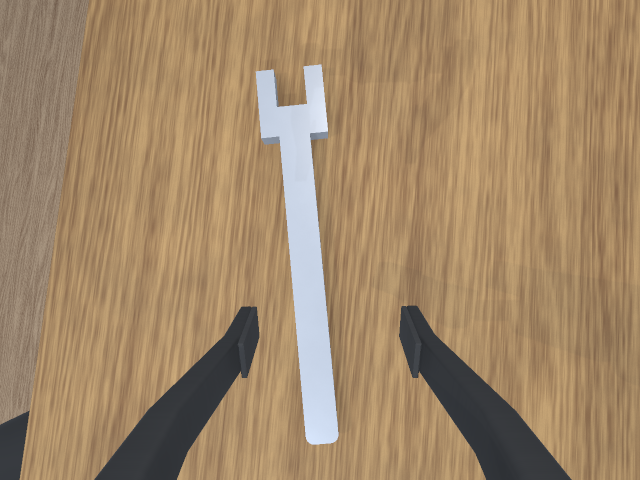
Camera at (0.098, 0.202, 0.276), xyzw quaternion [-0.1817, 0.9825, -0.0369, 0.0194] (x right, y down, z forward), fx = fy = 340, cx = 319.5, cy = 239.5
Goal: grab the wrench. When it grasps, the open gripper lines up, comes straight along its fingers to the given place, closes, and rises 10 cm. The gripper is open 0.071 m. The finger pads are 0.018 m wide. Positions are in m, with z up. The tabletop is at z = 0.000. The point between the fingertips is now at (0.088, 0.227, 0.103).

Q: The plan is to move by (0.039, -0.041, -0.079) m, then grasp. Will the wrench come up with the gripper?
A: No.
